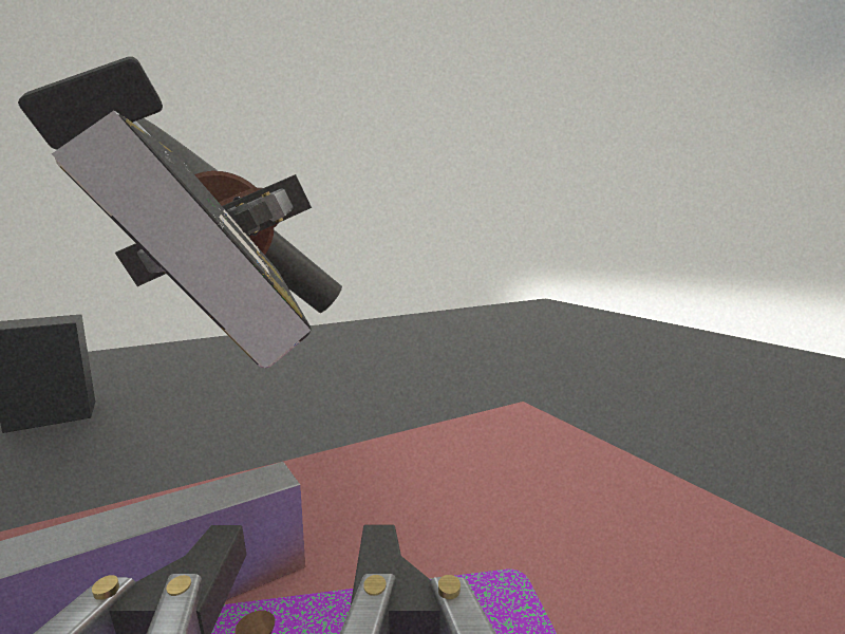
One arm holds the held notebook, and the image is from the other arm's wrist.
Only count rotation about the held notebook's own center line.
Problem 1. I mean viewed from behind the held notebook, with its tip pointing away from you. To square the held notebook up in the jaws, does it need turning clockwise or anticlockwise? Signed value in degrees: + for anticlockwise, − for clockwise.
+13
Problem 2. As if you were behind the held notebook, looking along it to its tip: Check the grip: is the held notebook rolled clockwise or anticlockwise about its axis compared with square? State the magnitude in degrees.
13° clockwise
